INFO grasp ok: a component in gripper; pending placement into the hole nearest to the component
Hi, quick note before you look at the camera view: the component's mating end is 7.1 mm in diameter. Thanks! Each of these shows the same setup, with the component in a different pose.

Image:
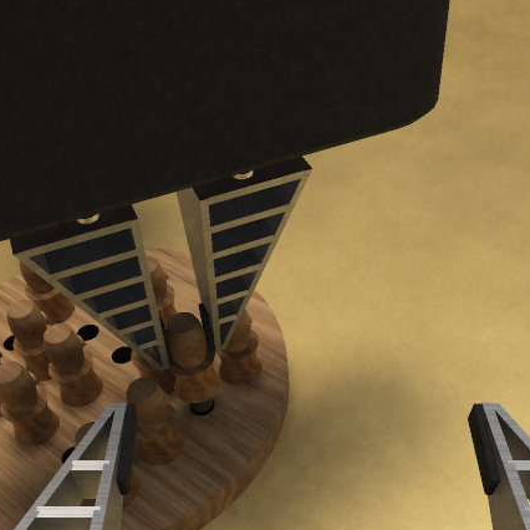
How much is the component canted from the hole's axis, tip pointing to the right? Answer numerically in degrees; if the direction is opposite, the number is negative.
0

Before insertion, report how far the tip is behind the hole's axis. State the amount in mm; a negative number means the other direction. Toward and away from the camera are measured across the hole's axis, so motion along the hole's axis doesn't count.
0.0

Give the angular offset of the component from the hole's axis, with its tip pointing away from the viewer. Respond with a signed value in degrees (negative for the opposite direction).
0

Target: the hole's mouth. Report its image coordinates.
(202, 405)

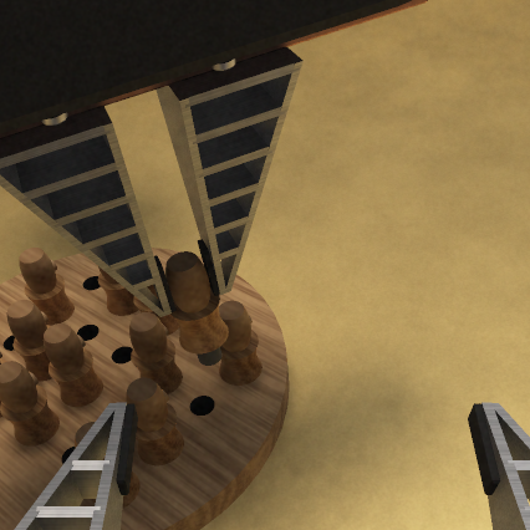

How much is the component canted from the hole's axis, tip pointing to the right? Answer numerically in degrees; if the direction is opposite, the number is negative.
3

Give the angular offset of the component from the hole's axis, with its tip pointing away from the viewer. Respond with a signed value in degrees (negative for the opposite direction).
-3

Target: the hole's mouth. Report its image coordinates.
(202, 405)

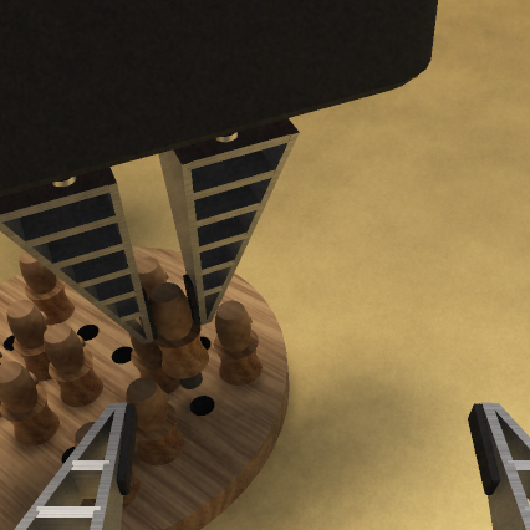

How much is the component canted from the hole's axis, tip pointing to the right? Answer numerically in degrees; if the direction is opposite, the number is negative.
2

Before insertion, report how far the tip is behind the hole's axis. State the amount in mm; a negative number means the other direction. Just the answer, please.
1.7

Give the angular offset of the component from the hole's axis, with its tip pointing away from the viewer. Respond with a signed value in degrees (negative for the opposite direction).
-3

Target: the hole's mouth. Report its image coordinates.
(202, 405)

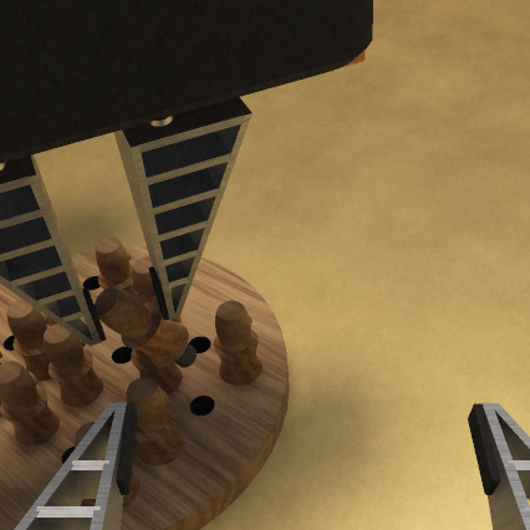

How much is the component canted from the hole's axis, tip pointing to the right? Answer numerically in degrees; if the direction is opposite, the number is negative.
29

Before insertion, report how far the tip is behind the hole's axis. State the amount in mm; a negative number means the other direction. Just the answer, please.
4.9

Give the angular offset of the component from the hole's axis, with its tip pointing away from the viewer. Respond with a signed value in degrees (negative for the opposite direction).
5

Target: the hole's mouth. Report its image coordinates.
(202, 405)

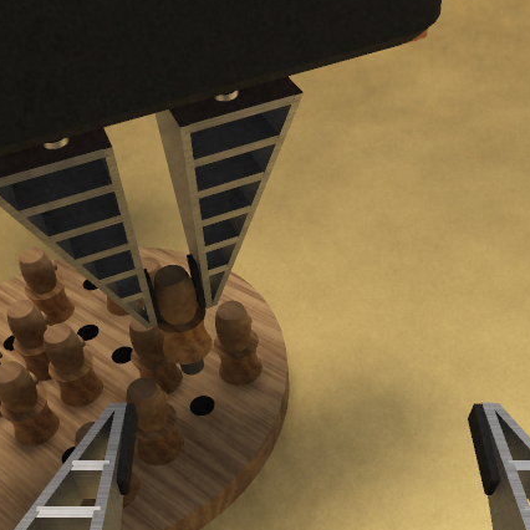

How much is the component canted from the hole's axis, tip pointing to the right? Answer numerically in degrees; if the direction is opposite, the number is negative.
0

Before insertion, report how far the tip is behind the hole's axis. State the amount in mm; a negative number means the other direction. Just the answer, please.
0.0

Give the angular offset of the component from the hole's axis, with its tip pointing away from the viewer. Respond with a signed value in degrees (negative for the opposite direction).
0

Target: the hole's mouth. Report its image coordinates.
(202, 405)

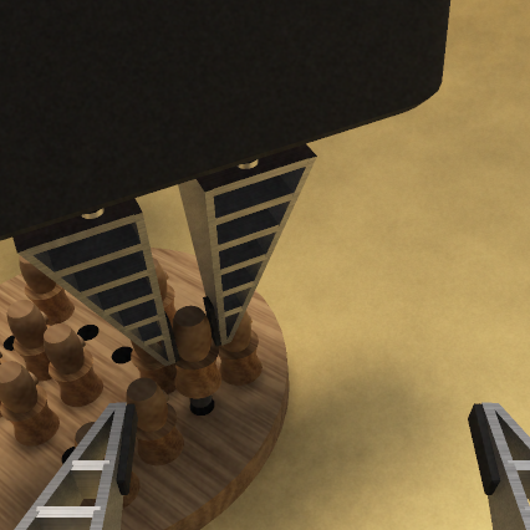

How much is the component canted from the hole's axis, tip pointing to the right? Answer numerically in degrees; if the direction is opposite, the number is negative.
-4

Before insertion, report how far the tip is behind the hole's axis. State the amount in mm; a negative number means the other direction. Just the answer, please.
-0.4

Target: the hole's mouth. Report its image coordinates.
(202, 405)

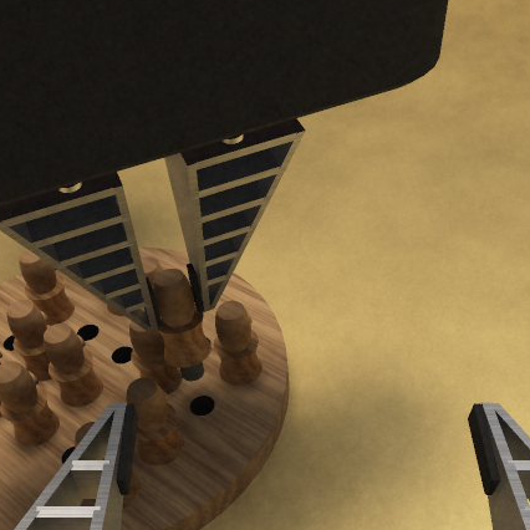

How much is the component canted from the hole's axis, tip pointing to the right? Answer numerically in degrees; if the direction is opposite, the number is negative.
0

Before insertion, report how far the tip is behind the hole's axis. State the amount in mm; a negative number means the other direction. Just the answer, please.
3.1

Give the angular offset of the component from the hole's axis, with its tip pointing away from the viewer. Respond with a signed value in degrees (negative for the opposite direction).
-7

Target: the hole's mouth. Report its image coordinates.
(202, 405)

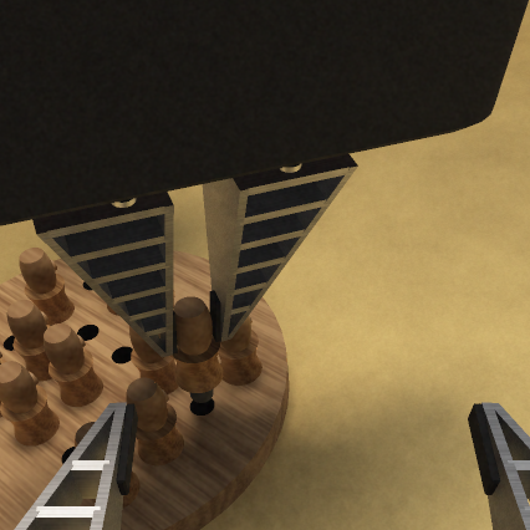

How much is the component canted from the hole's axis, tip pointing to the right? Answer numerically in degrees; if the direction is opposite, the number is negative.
-3

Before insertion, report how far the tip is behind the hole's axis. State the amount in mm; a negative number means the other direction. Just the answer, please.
-4.2

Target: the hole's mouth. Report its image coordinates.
(202, 405)
